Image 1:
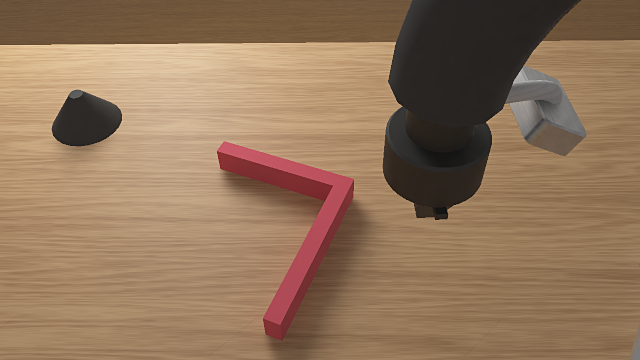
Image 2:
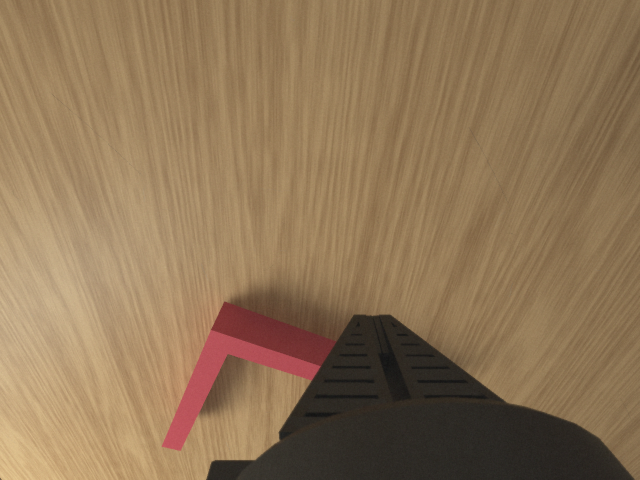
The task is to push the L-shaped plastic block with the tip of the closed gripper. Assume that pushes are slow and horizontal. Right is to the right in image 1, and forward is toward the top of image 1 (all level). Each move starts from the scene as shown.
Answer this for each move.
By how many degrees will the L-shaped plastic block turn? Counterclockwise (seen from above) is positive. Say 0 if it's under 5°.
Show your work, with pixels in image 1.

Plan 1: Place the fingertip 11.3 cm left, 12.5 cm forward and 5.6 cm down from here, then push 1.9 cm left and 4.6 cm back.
Center of mass: [296, 214]
Path: [294, 152] to [273, 185]
Looking along the push, its line passes 3.3 cm right of the center of mass.
Pushing on the right turns it counterclockwise.
Answer: 15

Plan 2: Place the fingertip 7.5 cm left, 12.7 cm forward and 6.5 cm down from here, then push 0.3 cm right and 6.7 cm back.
Center of mass: [296, 214]
Path: [331, 156] to [335, 206]
Looking along the push, its line passes 3.7 cm left of the center of mass.
Pushing on the left turns it clockwise.
Answer: -14

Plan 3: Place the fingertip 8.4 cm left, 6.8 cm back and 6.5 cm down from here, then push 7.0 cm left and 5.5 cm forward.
Center of mass: [296, 214]
Path: [323, 326] to [243, 271]
Looking along the push, its line passes 7.6 cm left of the center of mass.
Pushing on the left turns it clockwise.
Answer: -34

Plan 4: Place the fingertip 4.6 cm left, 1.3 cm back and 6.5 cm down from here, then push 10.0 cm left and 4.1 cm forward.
Center of mass: [296, 214]
Path: [366, 270] to [256, 233]
Looking along the push, its line passes 3.3 cm left of the center of mass.
Pushing on the left turns it clockwise.
Answer: -32

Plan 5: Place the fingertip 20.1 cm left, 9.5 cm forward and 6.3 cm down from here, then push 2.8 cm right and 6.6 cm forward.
Center of mass: [296, 214]
Path: [206, 179] to [239, 133]
Looking along the push, its line passes 10.3 cm left of the center of mass.
Pushing on the left turns it clockwise.
Answer: -19
